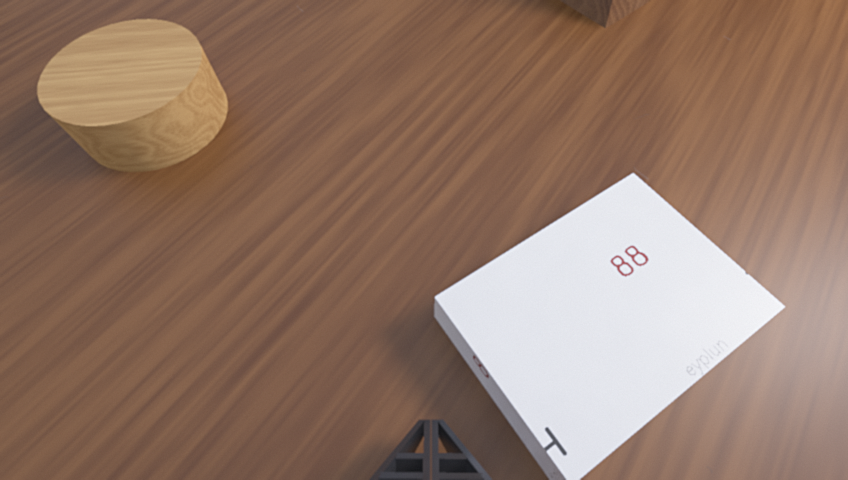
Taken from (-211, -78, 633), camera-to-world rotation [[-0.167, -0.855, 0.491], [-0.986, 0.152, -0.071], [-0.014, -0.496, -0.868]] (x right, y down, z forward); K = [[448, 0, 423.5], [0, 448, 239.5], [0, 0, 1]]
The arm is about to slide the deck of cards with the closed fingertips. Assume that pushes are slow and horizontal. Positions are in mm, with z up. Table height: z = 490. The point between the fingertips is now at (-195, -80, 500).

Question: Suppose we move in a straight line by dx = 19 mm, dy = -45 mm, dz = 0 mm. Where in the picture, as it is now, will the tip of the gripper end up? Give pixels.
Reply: (566, 332)

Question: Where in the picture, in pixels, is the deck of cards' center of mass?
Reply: (598, 311)

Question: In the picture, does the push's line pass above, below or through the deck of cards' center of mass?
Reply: Through it

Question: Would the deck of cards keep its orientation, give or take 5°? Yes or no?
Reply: Yes

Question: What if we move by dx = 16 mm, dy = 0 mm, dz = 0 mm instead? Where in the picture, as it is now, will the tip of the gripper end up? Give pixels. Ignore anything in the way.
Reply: (421, 370)

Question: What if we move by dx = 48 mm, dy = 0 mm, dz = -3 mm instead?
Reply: (406, 276)

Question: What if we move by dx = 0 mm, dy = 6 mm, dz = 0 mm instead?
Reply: (410, 430)
